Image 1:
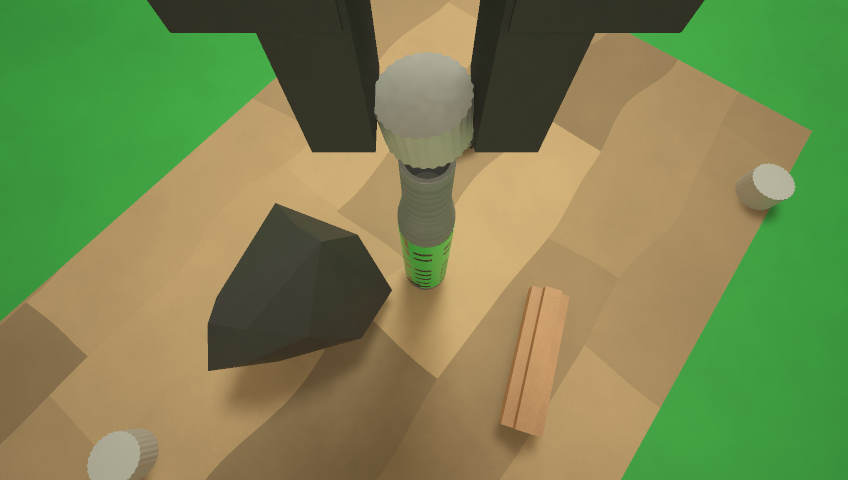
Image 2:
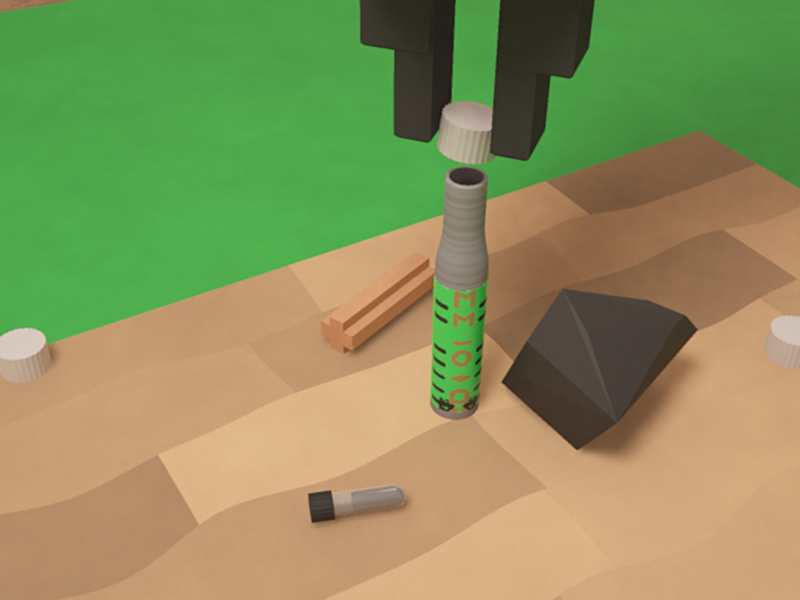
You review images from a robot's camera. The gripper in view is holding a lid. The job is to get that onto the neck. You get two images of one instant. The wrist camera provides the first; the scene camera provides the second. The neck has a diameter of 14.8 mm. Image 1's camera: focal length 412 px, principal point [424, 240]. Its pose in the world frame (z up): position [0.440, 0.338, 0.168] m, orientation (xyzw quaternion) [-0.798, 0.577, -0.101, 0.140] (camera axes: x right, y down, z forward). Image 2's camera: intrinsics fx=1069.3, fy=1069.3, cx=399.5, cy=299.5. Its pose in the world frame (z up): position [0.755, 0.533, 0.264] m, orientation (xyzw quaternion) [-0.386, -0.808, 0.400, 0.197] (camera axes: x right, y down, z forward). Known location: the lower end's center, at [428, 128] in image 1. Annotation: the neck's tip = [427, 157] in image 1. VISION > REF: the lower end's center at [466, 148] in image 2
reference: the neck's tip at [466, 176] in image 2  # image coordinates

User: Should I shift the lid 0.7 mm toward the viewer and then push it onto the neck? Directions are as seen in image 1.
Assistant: No. Tilt the lid's rear end 7° to the right and 2° away from the viewer, pivoting on its lower end. Then make that move, and push it straight on.
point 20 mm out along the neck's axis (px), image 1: [428, 105]
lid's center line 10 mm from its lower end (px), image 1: [423, 100]
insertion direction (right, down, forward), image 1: [0.00, 0.34, 0.94]
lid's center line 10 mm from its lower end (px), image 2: [472, 121]
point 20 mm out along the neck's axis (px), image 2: [469, 124]
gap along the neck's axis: 11.2 mm
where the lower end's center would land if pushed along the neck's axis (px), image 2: [465, 177]
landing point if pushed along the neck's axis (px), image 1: [428, 154]
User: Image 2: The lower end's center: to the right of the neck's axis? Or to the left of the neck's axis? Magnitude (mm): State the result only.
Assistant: 0.4 mm left
